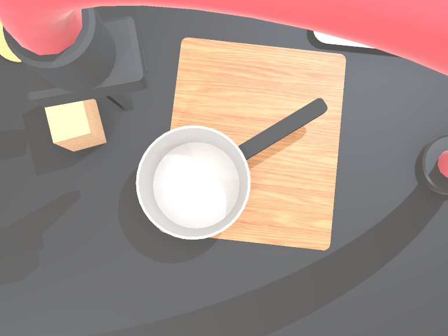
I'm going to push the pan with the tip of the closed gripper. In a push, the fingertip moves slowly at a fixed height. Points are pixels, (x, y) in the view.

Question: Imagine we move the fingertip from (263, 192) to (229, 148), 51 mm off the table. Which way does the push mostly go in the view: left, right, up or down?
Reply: up

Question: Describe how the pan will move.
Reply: It slides, and turns counterclockwise by about 25° (seen from above).
